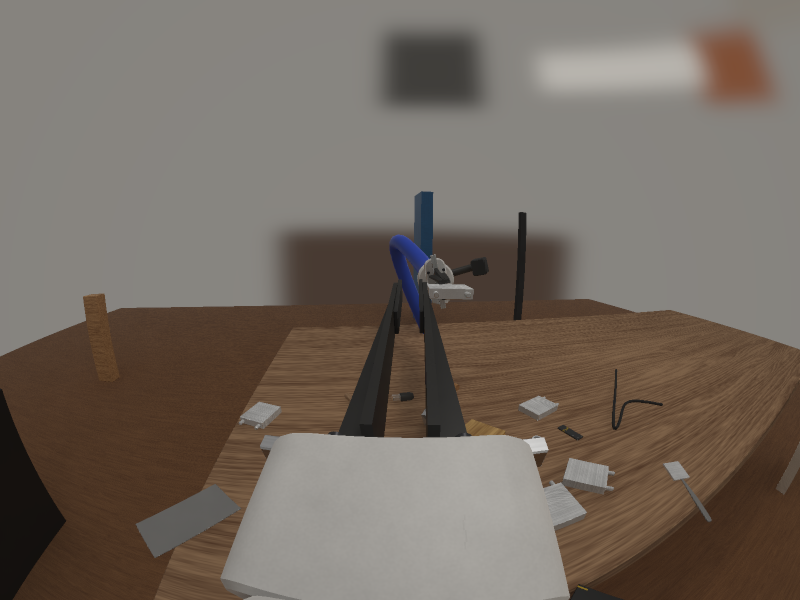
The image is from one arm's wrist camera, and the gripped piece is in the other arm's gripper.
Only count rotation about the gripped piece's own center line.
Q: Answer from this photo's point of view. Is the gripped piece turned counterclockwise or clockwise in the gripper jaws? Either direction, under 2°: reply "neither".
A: clockwise
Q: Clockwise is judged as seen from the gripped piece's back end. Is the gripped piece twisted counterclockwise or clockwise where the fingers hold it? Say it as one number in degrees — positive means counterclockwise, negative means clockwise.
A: 12
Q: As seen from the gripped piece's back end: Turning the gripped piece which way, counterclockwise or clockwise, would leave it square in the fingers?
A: clockwise
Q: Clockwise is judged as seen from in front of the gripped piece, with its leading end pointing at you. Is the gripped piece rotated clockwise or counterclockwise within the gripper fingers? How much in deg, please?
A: clockwise, 12°
